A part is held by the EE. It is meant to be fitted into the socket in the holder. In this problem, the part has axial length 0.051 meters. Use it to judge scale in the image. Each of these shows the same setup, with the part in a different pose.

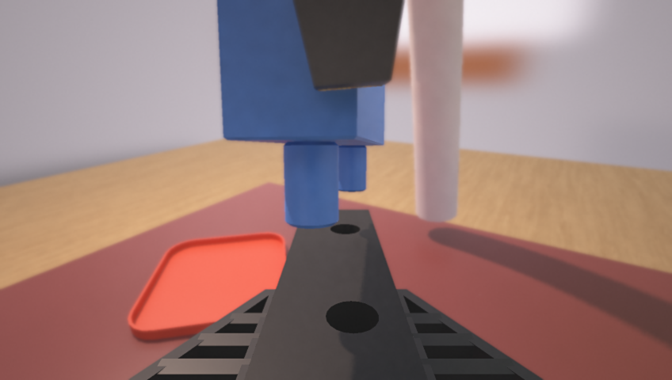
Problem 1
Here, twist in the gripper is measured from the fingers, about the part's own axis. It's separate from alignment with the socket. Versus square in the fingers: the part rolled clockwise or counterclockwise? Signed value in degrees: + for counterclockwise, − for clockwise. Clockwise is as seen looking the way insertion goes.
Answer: -11
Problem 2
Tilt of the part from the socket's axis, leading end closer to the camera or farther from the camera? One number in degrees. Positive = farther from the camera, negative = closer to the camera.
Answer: -6
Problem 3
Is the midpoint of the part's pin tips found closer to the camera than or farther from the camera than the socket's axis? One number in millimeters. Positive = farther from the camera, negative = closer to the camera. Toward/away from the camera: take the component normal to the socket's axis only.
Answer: 1
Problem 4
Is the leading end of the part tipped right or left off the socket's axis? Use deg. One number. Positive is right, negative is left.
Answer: 0
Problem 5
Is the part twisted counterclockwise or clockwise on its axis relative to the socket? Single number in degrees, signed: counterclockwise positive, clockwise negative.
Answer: -11
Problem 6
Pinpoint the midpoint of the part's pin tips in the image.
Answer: (337, 202)

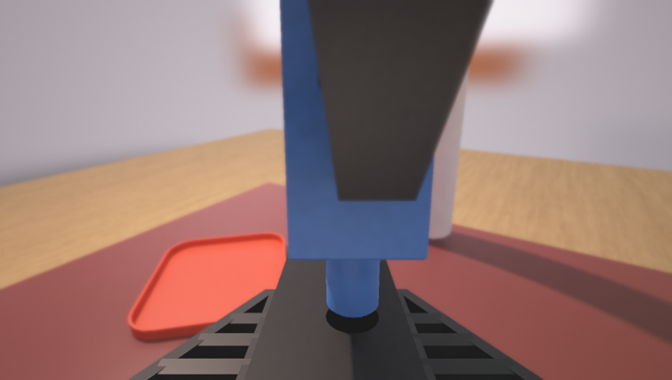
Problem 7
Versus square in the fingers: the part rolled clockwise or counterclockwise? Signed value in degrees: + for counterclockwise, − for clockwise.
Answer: 0
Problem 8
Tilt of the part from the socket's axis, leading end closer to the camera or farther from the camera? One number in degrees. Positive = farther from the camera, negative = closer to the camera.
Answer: 0
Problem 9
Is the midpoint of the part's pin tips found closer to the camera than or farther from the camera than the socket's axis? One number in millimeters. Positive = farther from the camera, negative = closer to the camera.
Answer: 0
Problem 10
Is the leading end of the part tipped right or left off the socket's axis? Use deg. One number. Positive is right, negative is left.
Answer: 0
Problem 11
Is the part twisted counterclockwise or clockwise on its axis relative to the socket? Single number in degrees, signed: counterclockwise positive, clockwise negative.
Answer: 0
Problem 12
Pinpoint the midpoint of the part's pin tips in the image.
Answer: (347, 251)
